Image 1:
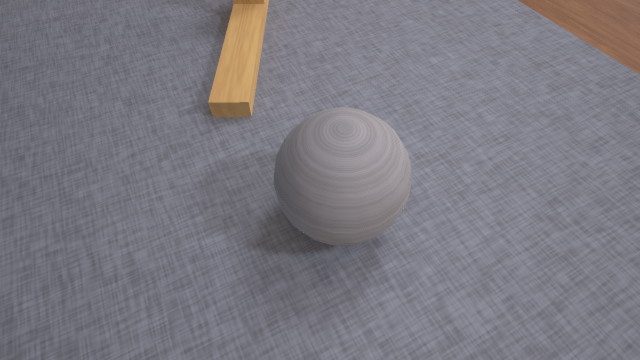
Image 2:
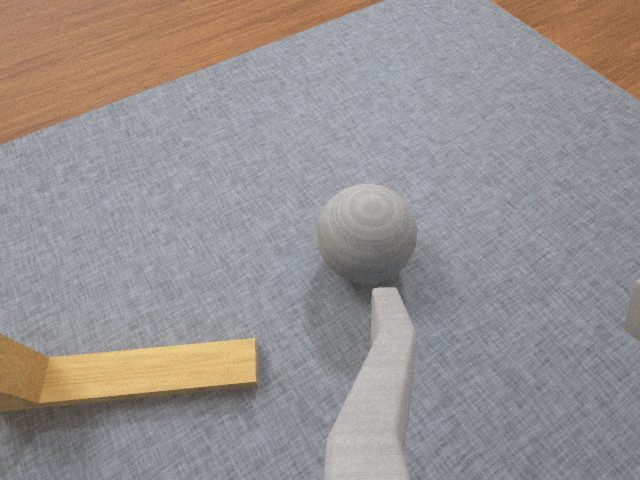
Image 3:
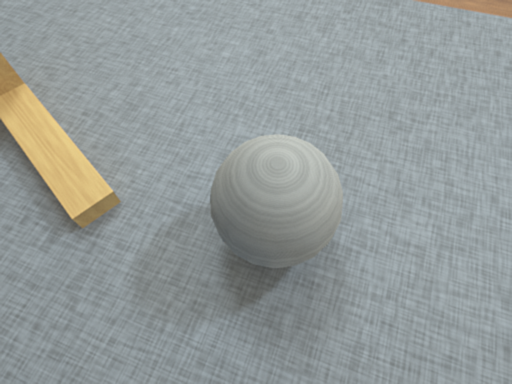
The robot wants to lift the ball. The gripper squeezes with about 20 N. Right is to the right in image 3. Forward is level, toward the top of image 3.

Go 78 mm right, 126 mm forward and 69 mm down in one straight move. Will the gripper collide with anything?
No.
